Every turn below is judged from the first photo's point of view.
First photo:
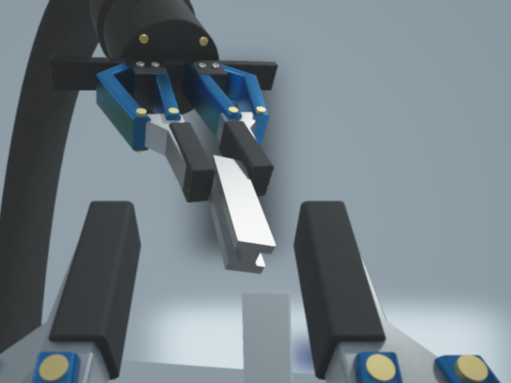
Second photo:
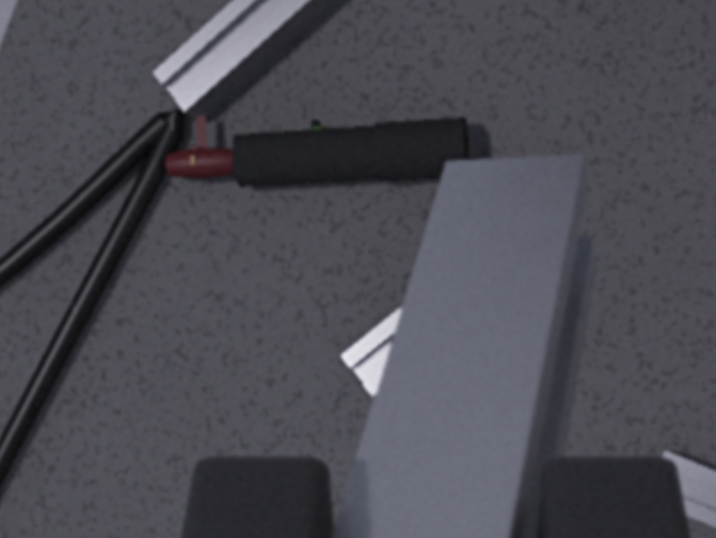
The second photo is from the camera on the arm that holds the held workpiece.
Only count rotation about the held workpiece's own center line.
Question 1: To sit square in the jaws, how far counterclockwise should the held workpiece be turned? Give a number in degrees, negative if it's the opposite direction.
10
